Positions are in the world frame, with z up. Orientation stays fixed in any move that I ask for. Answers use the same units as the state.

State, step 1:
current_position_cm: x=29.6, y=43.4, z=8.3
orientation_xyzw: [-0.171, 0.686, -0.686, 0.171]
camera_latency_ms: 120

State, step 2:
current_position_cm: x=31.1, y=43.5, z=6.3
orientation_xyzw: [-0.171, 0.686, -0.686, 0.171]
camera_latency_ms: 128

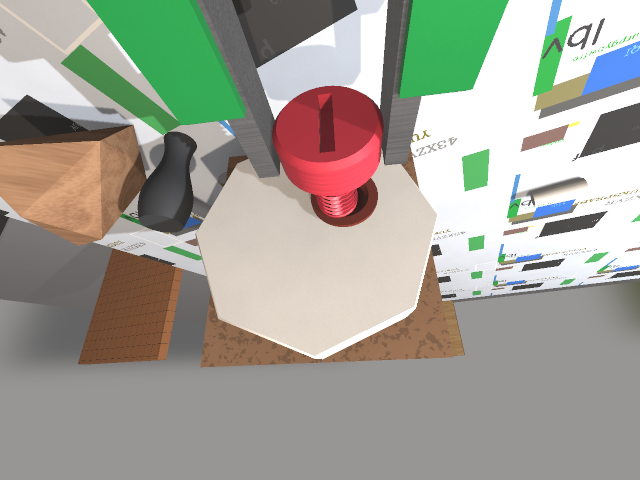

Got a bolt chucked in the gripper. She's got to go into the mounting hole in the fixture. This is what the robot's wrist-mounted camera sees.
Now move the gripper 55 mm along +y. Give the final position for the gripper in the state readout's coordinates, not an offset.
x=31.1, y=49.0, z=6.3

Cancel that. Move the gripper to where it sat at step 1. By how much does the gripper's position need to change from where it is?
x=-1.5, y=-0.1, z=2.0

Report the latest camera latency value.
128 ms
